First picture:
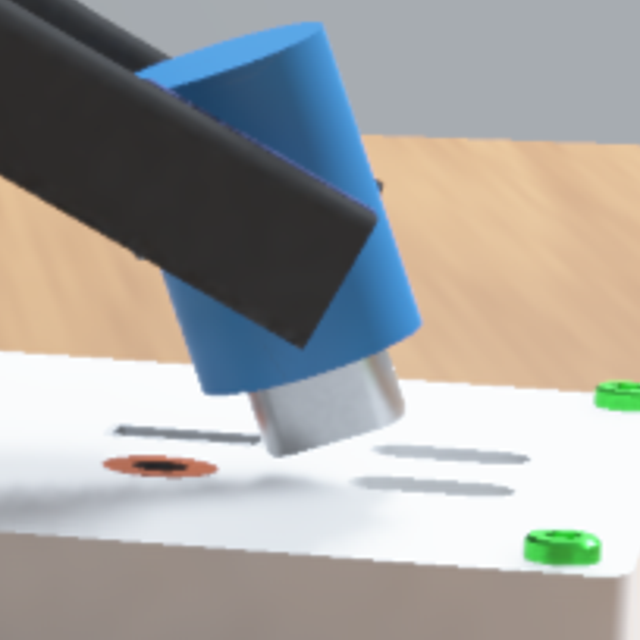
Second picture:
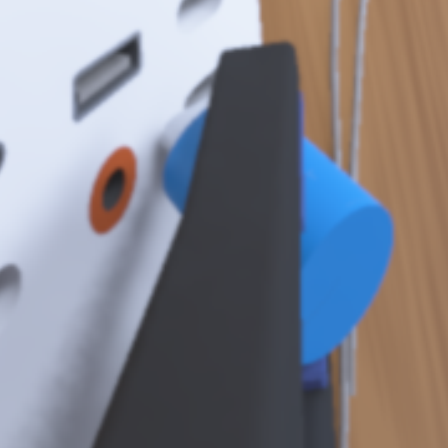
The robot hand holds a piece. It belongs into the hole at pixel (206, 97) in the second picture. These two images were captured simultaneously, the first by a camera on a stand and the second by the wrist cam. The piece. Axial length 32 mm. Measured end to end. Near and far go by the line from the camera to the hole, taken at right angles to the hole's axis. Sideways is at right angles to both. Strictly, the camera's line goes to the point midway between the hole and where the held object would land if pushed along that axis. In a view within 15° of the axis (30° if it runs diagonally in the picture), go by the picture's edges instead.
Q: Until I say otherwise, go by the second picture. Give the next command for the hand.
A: Swing the piece's rear end 17° toward the top of the picture and 13° away from the viewer, pivoting on its tip. Move the piece 3 mm toward the top of the picture and 7 mm away from the viewer. Then push it straight in.

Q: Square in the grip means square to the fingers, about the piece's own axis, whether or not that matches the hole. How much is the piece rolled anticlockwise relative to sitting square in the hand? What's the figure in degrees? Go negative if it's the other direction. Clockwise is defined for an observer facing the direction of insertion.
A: -7

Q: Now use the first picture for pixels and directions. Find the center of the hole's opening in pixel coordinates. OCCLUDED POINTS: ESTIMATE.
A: (431, 486)

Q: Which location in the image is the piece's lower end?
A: (338, 434)

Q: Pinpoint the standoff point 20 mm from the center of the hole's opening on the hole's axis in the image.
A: (444, 237)

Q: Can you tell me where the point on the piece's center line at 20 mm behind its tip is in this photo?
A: (260, 202)

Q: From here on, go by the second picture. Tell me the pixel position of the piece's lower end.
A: (193, 120)

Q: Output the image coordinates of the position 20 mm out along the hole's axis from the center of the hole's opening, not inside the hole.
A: (311, 127)

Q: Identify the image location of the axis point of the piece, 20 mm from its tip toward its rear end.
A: (275, 208)

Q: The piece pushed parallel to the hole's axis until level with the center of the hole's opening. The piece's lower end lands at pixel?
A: (176, 115)

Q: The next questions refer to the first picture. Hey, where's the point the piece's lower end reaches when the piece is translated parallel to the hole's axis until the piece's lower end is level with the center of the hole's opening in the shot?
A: (336, 475)

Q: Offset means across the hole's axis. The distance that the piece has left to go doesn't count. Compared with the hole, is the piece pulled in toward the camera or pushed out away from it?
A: Pushed out
